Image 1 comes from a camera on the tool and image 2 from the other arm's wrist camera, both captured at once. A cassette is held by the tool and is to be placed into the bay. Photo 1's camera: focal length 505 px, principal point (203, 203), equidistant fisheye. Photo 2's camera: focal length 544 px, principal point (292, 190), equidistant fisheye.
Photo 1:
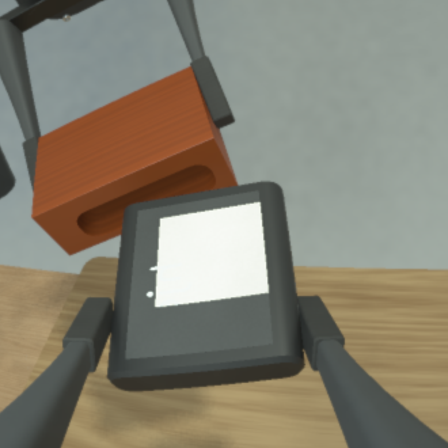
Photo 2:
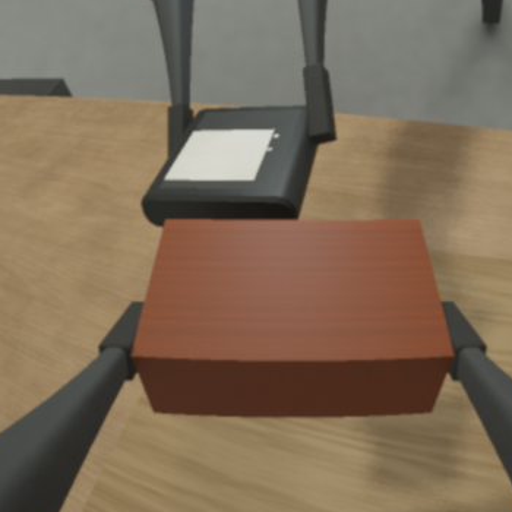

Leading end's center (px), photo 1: (202, 203)
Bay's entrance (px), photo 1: (144, 202)
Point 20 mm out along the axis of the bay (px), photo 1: (150, 242)
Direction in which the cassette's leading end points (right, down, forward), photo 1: [-0.01, -0.76, 0.65]
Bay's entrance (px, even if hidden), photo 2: (281, 258)
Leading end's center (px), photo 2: (214, 215)
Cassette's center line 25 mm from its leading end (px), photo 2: (234, 172)
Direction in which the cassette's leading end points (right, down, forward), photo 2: [-0.18, 0.60, -0.78]
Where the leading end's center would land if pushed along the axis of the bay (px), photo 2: (209, 248)
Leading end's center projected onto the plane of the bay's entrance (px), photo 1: (194, 172)

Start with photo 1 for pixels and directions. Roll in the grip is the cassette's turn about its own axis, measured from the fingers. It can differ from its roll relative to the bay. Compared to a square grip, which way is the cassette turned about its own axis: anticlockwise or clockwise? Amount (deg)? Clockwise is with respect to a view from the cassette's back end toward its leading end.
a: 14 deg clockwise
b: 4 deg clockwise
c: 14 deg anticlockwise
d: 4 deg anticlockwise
c

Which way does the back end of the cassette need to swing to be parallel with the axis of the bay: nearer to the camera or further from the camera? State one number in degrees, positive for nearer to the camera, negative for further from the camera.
+3

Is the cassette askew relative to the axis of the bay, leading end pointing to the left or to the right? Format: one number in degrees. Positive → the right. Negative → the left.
+10

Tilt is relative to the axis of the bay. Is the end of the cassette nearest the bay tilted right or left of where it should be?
right

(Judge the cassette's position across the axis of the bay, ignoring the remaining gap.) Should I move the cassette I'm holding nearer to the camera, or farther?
I should move it farther.

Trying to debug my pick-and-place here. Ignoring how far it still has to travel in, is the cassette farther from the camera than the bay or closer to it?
Closer

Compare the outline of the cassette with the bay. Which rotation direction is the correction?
Counterclockwise

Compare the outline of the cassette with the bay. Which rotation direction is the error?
Clockwise
